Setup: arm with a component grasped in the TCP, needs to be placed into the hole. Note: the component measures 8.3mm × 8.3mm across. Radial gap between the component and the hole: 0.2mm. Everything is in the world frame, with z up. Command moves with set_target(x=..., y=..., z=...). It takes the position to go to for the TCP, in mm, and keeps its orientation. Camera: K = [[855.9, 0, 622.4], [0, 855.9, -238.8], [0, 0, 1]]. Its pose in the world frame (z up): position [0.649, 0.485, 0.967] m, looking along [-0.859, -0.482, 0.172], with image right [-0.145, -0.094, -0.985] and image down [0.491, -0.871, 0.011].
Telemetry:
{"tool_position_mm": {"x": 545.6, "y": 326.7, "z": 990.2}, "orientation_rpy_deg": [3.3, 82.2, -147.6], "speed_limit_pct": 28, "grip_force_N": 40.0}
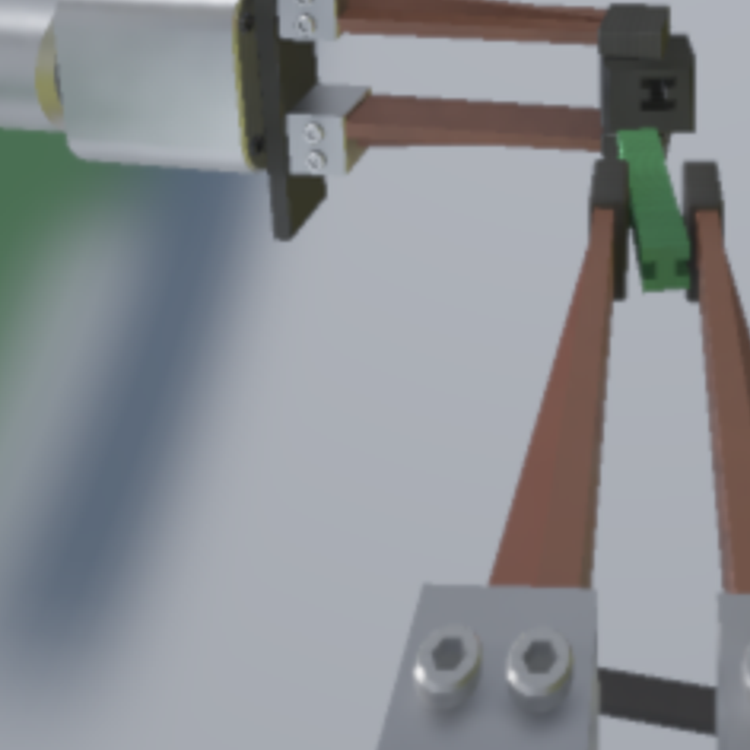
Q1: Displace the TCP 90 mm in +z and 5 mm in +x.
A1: set_target(x=550.6, y=326.7, z=1080.2)
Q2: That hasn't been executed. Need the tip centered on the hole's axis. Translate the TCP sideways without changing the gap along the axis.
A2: set_target(x=544.4, y=324.9, z=983.0)
